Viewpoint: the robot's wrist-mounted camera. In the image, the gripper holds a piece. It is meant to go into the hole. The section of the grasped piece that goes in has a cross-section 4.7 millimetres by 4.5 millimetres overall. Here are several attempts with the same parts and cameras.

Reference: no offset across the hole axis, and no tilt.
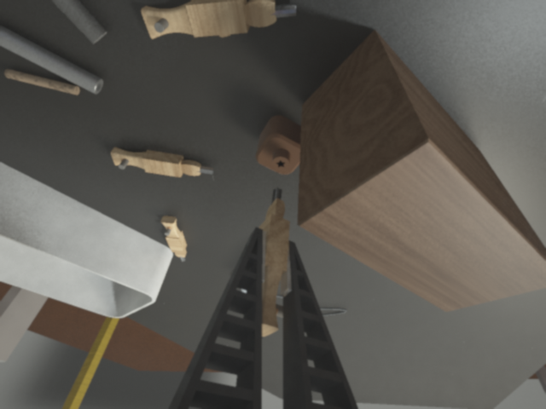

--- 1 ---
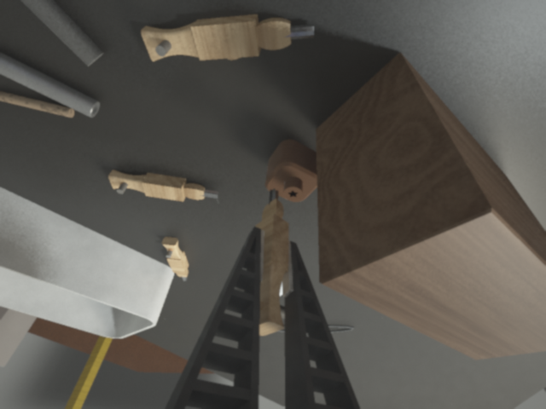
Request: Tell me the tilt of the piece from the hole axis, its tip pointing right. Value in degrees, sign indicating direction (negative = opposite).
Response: -3

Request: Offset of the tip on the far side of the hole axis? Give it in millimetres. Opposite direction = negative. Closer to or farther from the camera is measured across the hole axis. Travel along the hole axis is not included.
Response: -1.2

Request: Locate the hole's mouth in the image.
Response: (292, 194)

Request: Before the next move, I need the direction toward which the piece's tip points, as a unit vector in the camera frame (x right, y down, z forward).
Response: [0.04, -0.72, 0.70]

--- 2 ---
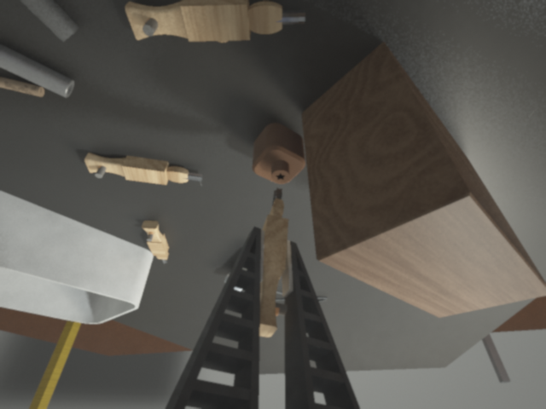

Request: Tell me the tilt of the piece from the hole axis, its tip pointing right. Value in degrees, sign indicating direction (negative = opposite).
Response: 5

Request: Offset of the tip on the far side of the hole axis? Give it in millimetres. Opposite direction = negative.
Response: -1.0

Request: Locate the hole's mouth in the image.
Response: (280, 176)

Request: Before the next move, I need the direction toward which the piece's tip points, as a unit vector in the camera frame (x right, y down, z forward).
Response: [0.09, -0.74, 0.67]

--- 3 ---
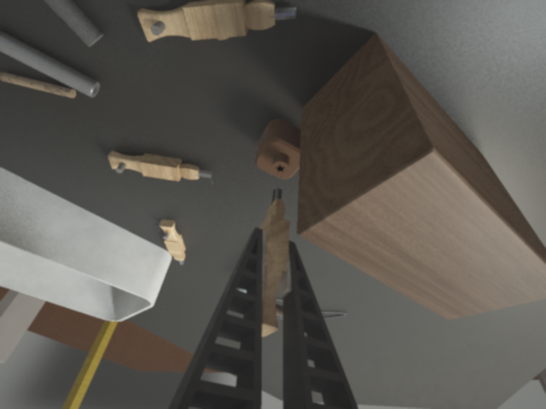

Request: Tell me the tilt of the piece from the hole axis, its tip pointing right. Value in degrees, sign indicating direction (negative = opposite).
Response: 0

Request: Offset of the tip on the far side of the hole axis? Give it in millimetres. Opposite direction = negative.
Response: 0.0

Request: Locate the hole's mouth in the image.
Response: (280, 168)

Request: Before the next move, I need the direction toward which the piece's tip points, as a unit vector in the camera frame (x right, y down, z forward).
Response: [0.09, -0.74, 0.67]
